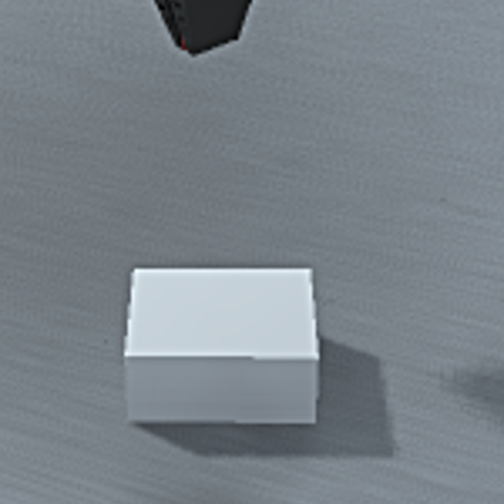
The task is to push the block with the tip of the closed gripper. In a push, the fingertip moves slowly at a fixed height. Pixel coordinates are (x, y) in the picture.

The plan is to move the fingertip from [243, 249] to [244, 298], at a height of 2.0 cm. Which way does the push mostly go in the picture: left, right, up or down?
down

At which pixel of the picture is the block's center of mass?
[221, 343]

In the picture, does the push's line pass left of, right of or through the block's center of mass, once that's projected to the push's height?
Right of it

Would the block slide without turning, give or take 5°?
No
